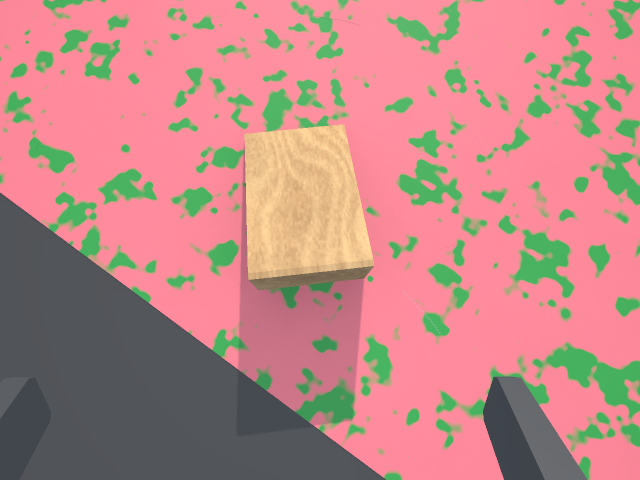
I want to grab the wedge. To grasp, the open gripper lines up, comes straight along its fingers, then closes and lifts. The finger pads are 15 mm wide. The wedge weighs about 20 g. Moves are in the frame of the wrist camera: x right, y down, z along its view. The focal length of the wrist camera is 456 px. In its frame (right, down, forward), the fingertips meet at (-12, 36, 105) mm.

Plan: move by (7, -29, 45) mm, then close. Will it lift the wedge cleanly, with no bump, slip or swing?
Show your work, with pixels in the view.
Open fingertips: (149, 259) and (460, 260)
Their height above the table: 13 mm
Way in: clear.
The fingers overlap it by 16 mm from their tips.
Width at the pads: 38 mm
Once gripped, the pads press on it head-on.
Weight: about 20 g
Center of mass: (304, 219)
The pads can hold that.
Answer: Yes.
